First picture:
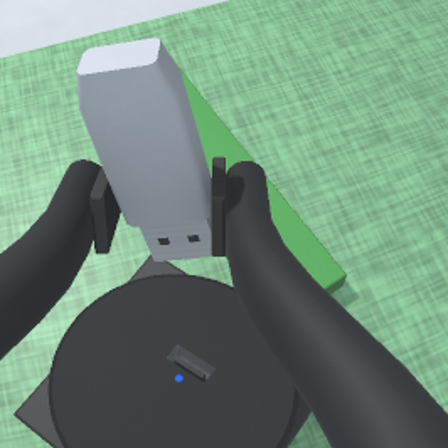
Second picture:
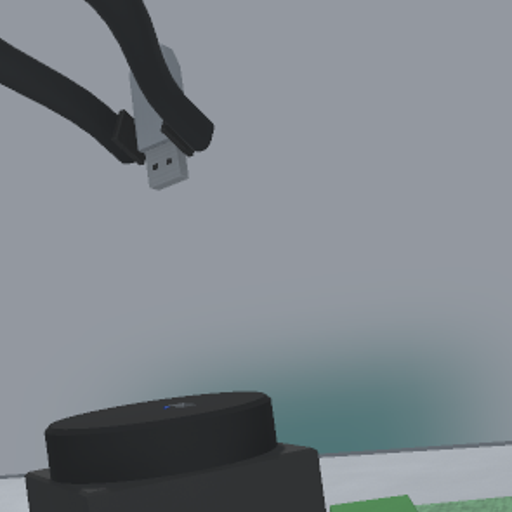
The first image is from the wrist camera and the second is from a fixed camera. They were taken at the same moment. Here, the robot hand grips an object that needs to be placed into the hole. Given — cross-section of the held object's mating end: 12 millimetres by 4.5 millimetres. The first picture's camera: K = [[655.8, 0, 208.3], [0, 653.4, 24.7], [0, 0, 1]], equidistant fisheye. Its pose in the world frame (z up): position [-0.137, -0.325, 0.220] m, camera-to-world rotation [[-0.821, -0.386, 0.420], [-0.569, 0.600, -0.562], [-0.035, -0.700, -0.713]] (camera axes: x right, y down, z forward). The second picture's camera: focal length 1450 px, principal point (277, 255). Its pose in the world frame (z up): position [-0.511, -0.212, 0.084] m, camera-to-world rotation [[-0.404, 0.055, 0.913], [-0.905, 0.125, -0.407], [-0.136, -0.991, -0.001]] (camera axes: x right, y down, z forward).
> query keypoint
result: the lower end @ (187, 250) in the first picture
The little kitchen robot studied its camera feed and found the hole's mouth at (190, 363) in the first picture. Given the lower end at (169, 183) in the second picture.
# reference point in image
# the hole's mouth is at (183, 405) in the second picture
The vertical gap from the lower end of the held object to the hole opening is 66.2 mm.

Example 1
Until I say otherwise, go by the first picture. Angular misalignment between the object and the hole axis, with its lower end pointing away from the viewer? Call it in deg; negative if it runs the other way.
-16.8
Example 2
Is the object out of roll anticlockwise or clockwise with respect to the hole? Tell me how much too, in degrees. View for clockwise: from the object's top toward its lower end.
34.4 degrees anticlockwise
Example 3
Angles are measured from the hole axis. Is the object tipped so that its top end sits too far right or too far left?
left
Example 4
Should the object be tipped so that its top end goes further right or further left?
right
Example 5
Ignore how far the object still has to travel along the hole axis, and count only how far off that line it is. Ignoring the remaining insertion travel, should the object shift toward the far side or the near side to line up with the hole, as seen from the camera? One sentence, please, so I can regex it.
It should shift toward the near side.
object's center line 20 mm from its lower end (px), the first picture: (159, 173)
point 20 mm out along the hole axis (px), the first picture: (185, 342)
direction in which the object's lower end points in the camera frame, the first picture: [0.21, 0.85, 0.49]
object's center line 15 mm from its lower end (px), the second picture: (163, 137)
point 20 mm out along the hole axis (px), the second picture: (173, 338)
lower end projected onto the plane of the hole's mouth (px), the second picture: (199, 402)
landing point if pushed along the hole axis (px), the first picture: (202, 349)
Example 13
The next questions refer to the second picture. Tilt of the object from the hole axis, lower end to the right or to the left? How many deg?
0.6 degrees left
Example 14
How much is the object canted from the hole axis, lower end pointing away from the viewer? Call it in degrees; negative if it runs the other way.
-18.1
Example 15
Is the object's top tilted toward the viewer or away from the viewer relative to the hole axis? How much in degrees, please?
18.1 degrees away
